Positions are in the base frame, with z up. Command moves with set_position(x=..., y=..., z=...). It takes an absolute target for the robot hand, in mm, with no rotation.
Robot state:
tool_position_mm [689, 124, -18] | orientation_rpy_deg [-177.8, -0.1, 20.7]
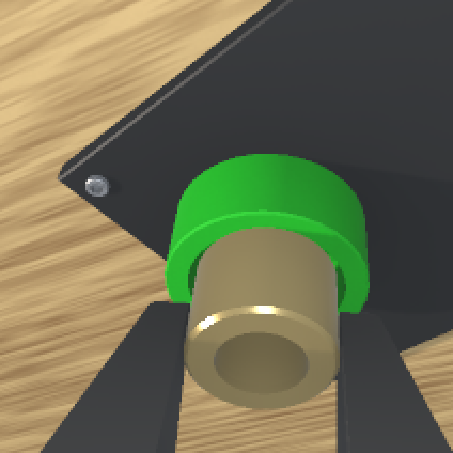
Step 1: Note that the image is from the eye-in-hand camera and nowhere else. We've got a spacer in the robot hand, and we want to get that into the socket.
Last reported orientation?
[-177.8, -0.1, 20.7]
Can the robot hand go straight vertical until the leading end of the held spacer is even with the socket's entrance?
set_position(x=689, y=124, z=-19)
